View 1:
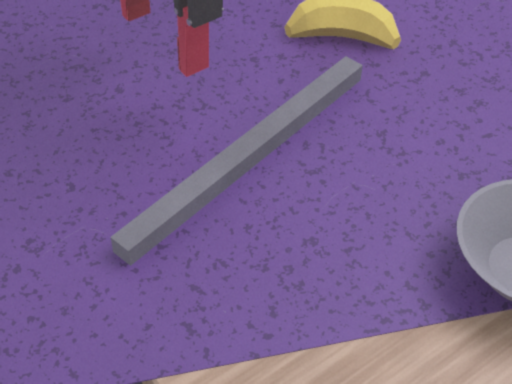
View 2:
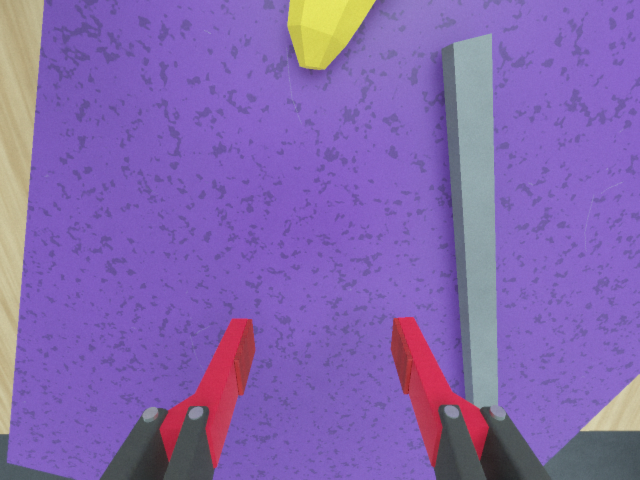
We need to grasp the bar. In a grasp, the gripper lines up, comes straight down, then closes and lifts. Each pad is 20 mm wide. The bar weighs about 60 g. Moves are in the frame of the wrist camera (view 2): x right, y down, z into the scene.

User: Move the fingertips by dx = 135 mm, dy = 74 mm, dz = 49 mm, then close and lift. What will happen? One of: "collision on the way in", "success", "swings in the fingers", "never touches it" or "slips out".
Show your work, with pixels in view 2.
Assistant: Open fingertips: [476, 426] and [582, 425]
Their height above the table: 35 mm
Way in: clear.
Between the pads: nothing. They close 19 mm short of it.
Answer: never touches it

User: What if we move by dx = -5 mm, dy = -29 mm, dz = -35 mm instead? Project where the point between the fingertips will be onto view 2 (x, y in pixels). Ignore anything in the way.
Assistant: [312, 286]

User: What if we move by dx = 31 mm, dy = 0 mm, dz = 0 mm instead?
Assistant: [383, 334]

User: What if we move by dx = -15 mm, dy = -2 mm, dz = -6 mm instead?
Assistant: [291, 333]

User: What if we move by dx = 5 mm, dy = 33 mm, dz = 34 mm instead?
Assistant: [330, 372]

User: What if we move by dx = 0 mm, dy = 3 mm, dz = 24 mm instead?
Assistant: [322, 327]

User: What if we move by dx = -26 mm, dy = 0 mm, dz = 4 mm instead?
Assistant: [272, 331]

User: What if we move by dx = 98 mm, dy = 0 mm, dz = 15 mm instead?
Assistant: [501, 325]

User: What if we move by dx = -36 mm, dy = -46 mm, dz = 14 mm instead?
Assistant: [257, 241]
